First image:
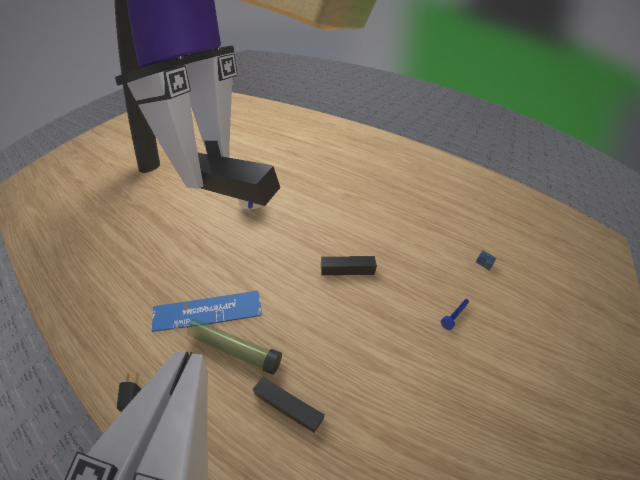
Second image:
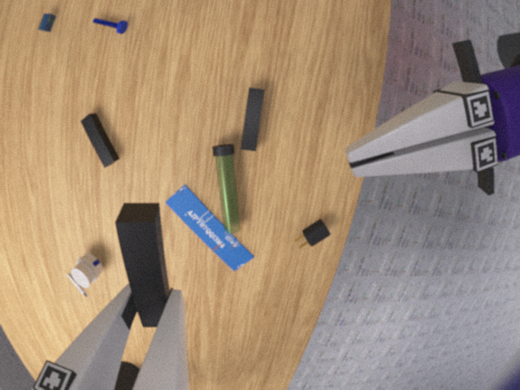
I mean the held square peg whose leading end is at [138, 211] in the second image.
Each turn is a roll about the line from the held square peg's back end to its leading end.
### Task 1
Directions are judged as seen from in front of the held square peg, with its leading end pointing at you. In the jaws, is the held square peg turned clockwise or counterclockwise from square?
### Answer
counterclockwise

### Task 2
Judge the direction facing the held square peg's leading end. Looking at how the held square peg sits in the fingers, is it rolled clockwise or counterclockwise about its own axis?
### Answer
counterclockwise

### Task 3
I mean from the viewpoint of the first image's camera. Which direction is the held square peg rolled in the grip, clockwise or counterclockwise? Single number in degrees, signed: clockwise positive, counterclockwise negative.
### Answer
-14

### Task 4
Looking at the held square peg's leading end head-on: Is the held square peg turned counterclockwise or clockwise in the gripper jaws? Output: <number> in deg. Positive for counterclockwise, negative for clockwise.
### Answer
14
